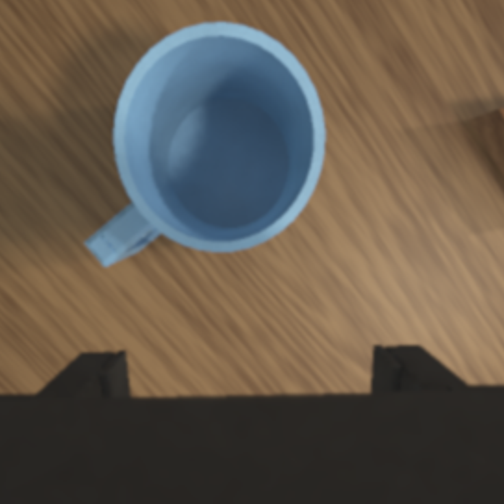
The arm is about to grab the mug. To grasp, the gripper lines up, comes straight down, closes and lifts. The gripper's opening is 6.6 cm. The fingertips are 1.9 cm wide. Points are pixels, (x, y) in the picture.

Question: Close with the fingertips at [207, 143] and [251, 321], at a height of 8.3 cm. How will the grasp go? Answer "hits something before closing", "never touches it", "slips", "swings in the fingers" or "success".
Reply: success
